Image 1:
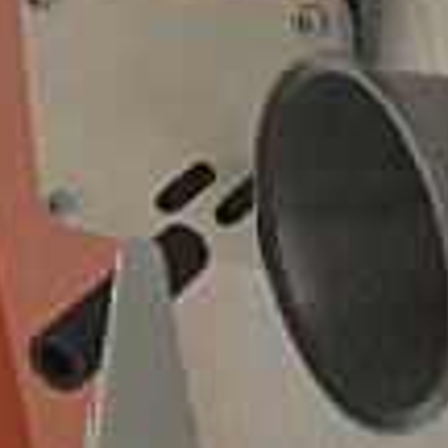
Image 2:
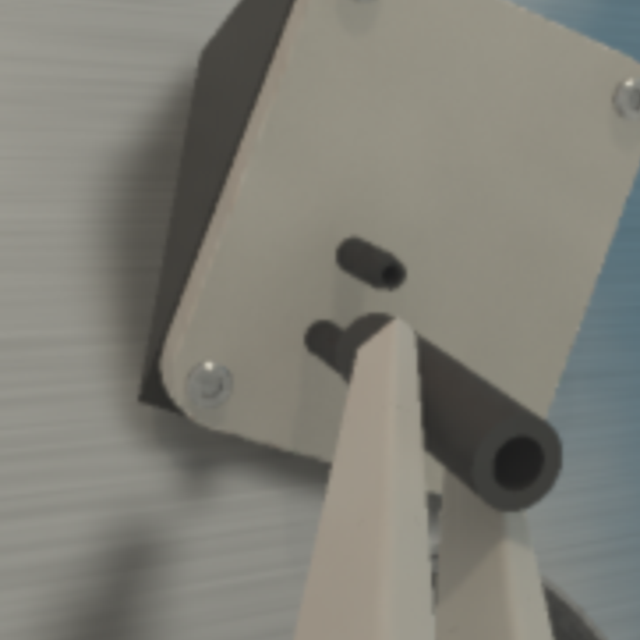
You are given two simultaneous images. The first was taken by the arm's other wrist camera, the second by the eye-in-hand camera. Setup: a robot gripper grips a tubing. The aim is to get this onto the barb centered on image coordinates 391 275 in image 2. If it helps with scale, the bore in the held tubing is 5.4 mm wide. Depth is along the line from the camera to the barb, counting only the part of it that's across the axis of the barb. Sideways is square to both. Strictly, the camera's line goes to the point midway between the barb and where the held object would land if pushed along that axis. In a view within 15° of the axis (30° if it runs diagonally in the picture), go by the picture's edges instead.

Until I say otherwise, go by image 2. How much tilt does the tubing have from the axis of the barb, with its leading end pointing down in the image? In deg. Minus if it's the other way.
-2
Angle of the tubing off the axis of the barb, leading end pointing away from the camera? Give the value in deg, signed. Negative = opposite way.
-2
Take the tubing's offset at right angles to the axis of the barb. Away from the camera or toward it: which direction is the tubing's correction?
Away from the camera.
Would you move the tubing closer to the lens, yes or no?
No
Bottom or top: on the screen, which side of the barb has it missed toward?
bottom
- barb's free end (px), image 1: (164, 204)
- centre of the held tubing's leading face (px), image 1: (184, 249)
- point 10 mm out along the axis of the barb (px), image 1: (134, 228)
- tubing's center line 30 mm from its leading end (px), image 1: (87, 335)
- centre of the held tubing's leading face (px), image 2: (372, 351)
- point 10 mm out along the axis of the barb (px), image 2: (422, 290)
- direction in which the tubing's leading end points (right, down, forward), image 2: [-0.40, -0.15, 0.90]
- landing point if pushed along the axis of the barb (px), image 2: (347, 334)
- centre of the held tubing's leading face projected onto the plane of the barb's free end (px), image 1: (209, 227)
